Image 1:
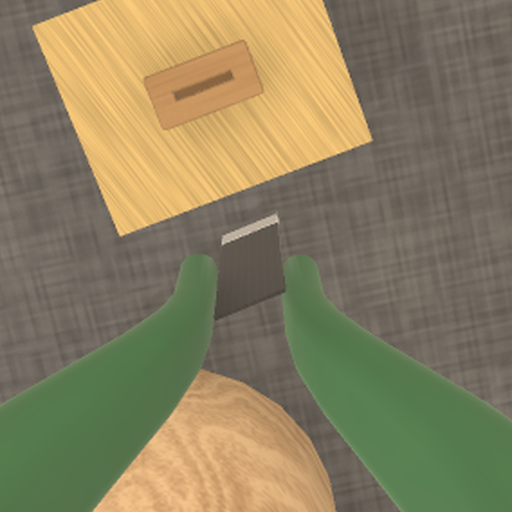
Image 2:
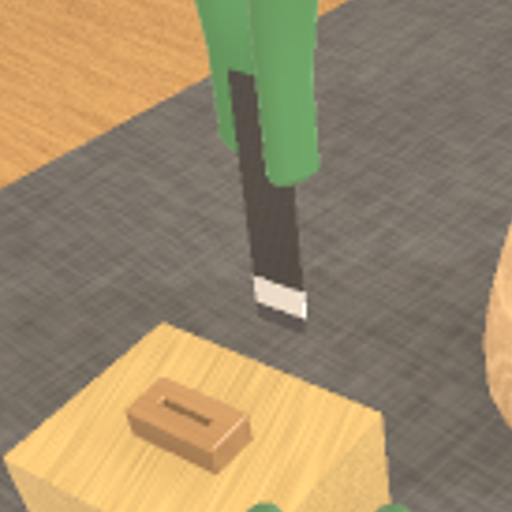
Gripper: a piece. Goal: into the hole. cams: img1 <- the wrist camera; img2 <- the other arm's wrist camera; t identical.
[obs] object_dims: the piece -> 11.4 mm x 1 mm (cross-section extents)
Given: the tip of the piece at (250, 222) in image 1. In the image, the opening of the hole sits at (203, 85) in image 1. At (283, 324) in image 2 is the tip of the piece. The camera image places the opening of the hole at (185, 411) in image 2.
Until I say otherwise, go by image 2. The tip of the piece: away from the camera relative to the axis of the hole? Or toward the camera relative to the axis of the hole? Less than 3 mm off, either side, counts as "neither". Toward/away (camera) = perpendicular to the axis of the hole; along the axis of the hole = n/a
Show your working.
Leading end at (283, 324), hole at (185, 411)
Gap along the axis ≈ 0.3 mm
Pushed straight in, it lands at (283, 326)
Its miss has a component of 63.1 px away from the camera
Scale that way ≈ 3.43 px/mm
Offset = 63.1 / 3.43 = 18.4 mm
=> Away

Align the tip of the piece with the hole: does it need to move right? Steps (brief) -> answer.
Leading end at (283, 324), hole at (185, 411)
Gap along the axis ≈ 0.3 mm
Pushed straight in, it lands at (283, 326)
Its miss has a component of 113.8 px right
Scale that way ≈ 5.28 px/mm
Offset = 113.8 / 5.28 = 21.6 mm
=> No

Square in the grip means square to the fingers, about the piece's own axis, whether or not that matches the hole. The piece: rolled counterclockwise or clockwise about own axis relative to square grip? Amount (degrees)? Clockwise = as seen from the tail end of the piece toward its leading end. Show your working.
Across its leading end, its midline runs from (259, 316) to (306, 333)
Square in the fingers, that would run from (268, 310) to (298, 339)
So it's rolled about 23° counterclockwise
=> 23° counterclockwise

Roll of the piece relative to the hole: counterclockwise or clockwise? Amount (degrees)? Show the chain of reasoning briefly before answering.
Across its leading end, its midline runs from (259, 316) to (306, 333)
Matched to the hole, that would run from (260, 315) to (306, 334)
So it's rolled about 2° counterclockwise
=> 2° counterclockwise

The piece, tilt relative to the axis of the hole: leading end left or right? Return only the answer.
Left
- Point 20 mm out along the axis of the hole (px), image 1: (197, 90)
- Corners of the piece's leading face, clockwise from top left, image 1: (223, 230), (275, 209), (277, 213), (225, 235)
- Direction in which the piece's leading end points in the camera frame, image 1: [-0.03, -0.24, 0.97]
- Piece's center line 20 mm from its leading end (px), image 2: (273, 238)
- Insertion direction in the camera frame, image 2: [0.08, 0.68, 0.73]
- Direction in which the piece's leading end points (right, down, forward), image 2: [0.03, 0.71, 0.71]
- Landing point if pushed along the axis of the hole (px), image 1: (250, 221)

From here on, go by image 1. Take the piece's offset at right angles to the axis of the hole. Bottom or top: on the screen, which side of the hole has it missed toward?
bottom

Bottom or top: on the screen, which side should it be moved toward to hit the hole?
top
